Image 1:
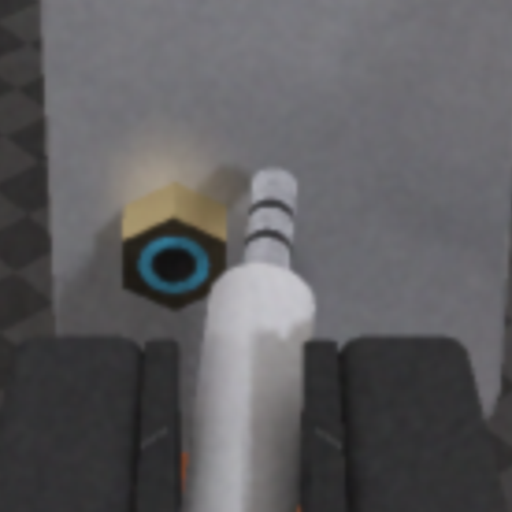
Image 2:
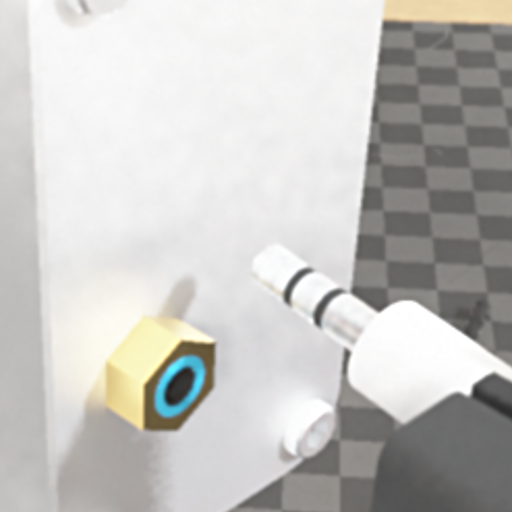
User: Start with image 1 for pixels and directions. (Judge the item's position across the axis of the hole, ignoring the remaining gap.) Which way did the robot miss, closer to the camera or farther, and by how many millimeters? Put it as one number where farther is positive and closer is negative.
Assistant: -9.4 mm
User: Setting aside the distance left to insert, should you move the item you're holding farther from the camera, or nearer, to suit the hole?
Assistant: Farther
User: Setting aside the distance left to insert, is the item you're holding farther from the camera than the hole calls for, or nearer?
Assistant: Nearer
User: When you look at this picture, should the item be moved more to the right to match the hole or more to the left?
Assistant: left
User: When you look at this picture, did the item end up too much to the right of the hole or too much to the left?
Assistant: right
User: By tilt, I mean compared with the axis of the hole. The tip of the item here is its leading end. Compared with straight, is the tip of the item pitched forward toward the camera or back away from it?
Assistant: The tip is pitched forward toward the camera.
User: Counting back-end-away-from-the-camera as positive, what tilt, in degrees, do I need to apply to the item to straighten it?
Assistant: -2.6 degrees
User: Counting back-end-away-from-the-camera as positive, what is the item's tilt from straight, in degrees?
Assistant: 2.6 degrees
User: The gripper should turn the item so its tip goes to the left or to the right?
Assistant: So the tip goes to the left.
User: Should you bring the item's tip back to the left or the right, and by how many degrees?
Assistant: The left, 4.7°
